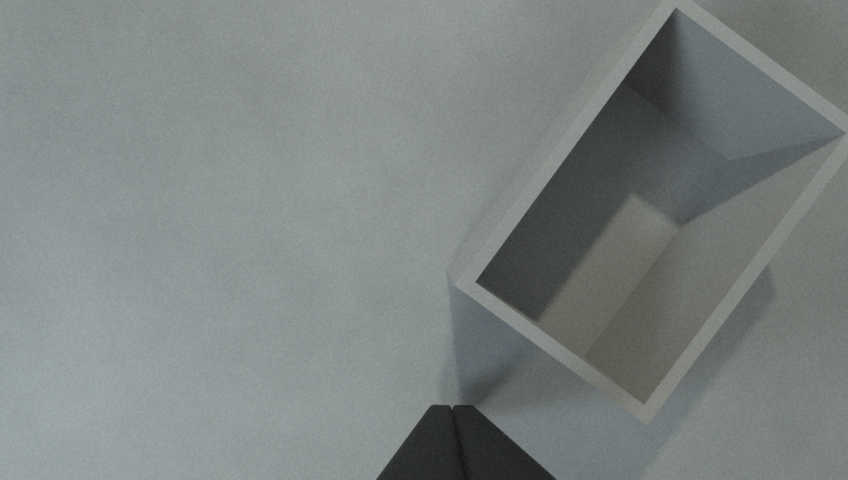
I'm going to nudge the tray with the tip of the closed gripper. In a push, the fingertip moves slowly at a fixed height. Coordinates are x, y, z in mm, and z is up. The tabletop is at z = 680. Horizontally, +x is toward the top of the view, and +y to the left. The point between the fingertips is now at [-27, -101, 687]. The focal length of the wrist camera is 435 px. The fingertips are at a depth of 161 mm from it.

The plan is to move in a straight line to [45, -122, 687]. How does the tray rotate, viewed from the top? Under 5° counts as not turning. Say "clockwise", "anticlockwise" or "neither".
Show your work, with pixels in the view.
The push goes from [451, 418] to [508, 222].
In the view, it goes mostly up.
The center of mass is at [613, 212]. Projected to the push's height, it's at [599, 213].
The push's line passes left of the center of mass.
Pushing up, left of the center of mass, turns it clockwise.
Answer: clockwise

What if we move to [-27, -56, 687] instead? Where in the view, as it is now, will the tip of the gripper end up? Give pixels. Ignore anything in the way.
[328, 418]
